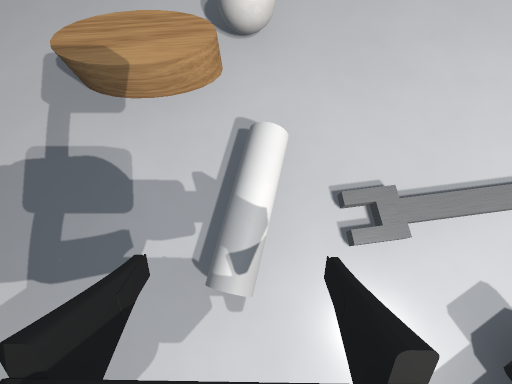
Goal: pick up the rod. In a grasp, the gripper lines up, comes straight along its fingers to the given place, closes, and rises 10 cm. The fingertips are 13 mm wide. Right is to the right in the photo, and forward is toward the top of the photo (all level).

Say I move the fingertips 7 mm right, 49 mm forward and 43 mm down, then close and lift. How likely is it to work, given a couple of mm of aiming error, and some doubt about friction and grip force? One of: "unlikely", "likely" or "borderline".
borderline

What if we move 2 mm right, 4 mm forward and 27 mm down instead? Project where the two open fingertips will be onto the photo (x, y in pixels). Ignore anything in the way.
(171, 258) and (316, 260)

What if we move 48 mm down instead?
(177, 266) and (306, 268)

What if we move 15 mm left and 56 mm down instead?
(159, 266) and (283, 268)

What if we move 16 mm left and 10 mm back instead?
(112, 286) and (293, 289)

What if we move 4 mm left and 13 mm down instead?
(151, 265) and (311, 267)

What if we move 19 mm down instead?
(162, 265) and (316, 267)

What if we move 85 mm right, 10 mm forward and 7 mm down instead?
(314, 244) and (479, 247)

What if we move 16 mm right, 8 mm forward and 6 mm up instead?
(178, 247) and (361, 250)
